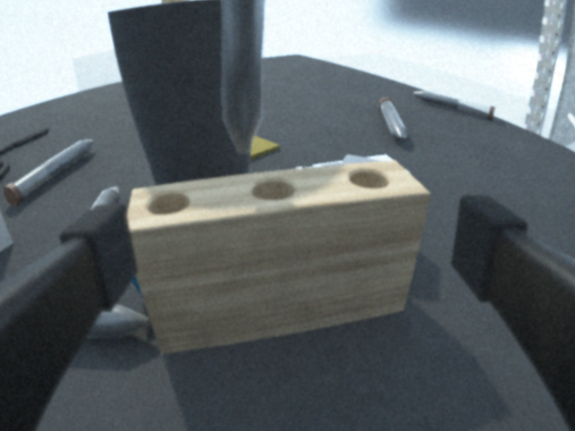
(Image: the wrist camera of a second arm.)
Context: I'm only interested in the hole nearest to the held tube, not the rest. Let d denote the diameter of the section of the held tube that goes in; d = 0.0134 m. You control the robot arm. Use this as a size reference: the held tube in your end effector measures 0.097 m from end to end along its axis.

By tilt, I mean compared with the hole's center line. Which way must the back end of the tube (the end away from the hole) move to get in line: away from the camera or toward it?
Toward it
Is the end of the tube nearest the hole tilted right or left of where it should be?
left
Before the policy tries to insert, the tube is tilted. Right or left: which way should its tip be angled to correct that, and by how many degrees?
Right, 2 degrees
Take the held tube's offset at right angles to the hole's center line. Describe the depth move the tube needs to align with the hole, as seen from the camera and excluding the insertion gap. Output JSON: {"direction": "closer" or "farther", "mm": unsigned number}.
{"direction": "closer", "mm": 6.0}
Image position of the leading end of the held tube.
(243,153)
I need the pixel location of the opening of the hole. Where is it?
(273,188)
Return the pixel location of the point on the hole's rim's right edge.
(294,187)
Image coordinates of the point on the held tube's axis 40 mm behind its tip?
(243,31)
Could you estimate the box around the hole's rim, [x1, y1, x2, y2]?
[251, 178, 294, 198]
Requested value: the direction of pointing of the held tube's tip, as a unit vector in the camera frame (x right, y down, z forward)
[-0.03, 0.89, 0.45]
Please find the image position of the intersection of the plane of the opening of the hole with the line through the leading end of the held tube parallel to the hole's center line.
(244,181)
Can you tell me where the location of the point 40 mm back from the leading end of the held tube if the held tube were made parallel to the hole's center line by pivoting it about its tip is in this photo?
(237,32)
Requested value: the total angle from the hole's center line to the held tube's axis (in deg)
9°
